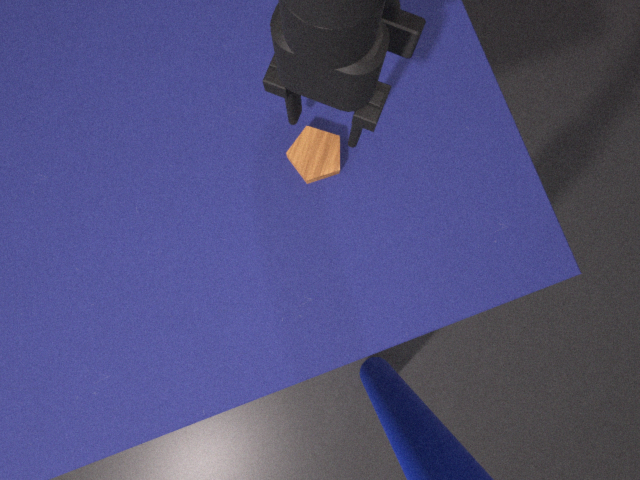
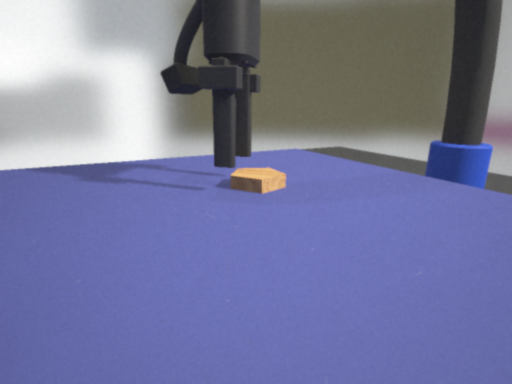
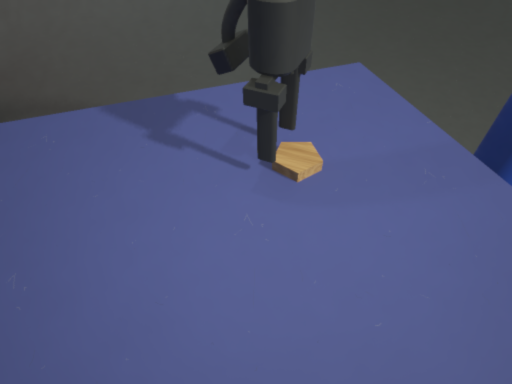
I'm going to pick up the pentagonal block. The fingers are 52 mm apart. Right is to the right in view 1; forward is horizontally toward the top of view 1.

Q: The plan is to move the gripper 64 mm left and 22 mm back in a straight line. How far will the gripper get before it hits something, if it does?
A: All the way
